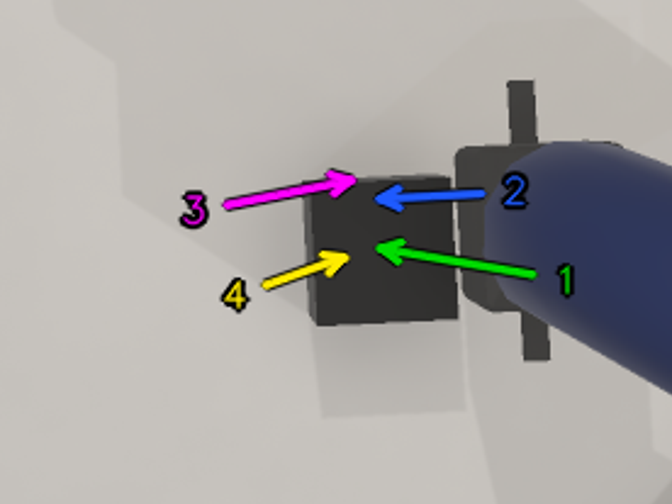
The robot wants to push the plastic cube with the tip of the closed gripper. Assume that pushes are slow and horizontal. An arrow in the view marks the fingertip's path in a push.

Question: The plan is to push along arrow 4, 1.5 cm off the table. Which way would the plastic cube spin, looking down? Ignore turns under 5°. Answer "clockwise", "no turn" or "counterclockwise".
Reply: no turn

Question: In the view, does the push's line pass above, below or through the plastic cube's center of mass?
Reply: Through it

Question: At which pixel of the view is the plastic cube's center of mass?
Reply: [377, 247]

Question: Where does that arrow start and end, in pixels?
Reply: From [266, 284] to [344, 257]
